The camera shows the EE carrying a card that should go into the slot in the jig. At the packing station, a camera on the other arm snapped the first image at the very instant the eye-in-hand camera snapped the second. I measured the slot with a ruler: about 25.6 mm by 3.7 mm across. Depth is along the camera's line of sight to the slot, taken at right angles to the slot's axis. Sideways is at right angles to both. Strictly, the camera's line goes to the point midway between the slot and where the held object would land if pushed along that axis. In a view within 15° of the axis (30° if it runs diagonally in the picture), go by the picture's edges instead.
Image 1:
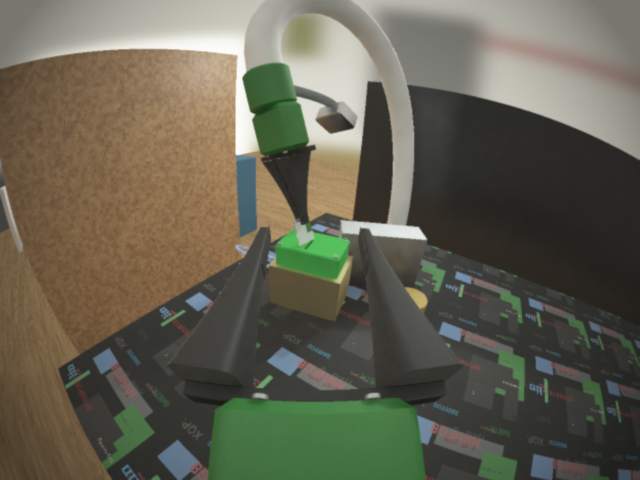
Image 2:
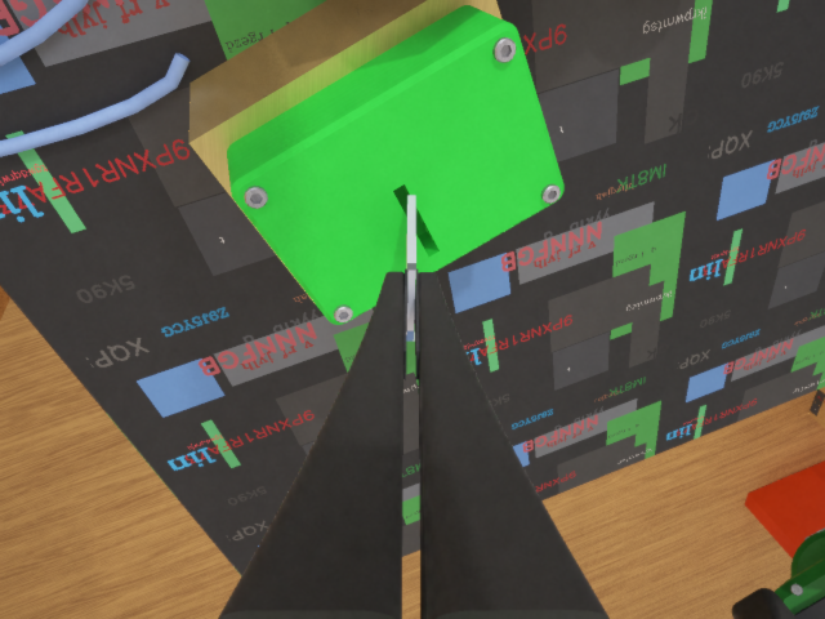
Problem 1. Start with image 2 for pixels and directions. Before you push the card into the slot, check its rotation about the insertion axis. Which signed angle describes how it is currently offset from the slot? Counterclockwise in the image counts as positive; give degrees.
-25°
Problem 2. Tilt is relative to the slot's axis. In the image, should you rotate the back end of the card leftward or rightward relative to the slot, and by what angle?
Rightward, 18°
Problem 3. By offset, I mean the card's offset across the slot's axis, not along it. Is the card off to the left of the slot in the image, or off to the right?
It's off to the left.
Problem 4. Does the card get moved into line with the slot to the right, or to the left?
right
